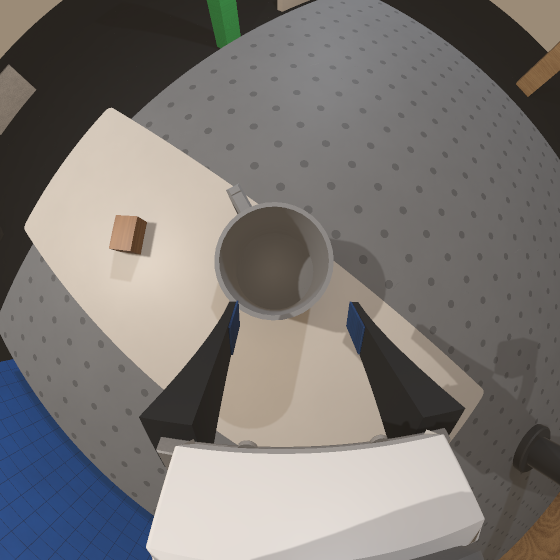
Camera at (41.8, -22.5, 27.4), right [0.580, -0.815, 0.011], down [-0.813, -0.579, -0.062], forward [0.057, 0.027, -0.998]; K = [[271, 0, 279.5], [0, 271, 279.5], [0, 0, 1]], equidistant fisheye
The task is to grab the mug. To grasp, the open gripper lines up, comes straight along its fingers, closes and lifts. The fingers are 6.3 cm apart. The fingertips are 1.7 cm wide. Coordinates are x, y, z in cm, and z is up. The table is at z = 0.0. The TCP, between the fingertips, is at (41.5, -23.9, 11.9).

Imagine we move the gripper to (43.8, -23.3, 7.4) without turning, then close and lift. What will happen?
It's held firmly, and lifts cleanly.
